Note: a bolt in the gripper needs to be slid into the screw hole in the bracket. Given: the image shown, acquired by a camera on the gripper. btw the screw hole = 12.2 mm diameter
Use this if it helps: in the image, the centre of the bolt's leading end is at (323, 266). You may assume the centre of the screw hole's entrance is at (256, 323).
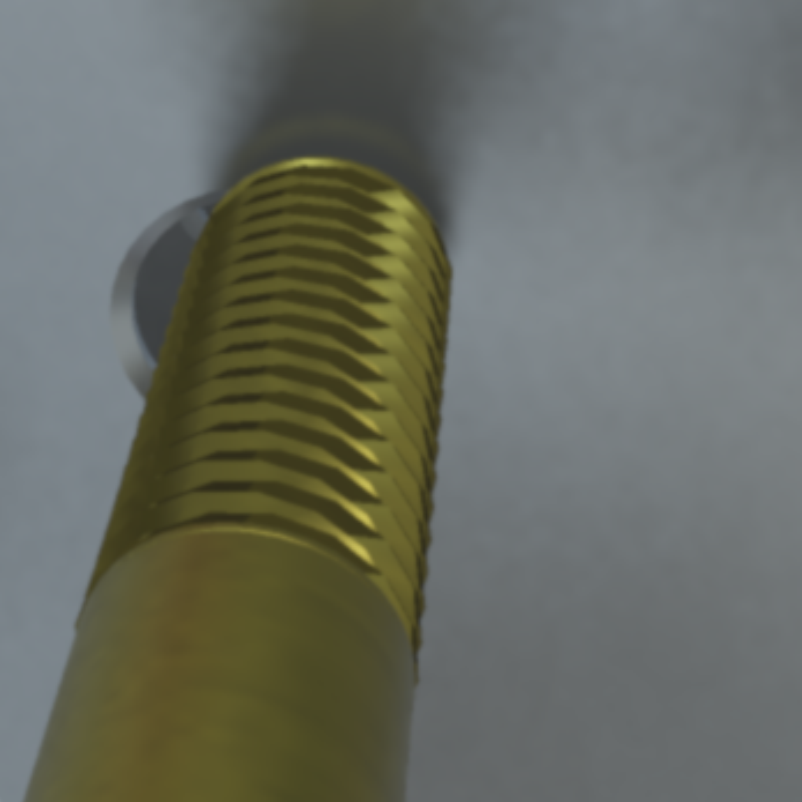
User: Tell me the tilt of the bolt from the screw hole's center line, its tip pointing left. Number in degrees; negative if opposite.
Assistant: -1
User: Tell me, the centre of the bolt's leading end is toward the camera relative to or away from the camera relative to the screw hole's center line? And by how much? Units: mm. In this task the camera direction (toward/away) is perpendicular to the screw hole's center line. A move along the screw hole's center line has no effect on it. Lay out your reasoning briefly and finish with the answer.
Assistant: Tip at (323, 266), screw hole at (256, 323)
Gap along the axis ≈ 1.4 mm
Pushed straight in, it lands at (325, 253)
Its miss has a component of 80.7 px toward the camera
Scale that way ≈ 19.09 px/mm
Offset = 80.7 / 19.09 = 4.2 mm
Final answer: toward, 4.2 mm
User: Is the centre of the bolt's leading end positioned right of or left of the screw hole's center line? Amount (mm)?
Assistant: right, 2.6 mm
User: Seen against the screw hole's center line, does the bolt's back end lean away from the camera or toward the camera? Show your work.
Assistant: If it were straight, the bolt would be seen about 26° from end-on
It's seen about 29° from end-on
Its back end leans 29 - 26 = 3° away from the camera, so its tip points toward the camera
Final answer: away
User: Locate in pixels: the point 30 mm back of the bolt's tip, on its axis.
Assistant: (240, 683)
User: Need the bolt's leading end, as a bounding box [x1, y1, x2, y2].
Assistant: [199, 154, 448, 374]
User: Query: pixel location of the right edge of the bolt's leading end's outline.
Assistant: (447, 290)
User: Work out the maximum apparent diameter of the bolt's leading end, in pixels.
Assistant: 252 px
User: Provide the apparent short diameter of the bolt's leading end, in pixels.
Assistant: 219 px
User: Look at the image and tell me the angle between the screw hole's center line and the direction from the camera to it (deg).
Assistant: 28 deg
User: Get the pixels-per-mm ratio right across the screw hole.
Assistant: 21.2
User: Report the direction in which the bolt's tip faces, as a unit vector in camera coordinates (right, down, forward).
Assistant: [0.17, -0.45, 0.88]
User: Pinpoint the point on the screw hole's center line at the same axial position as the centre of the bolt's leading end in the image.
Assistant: (253, 337)
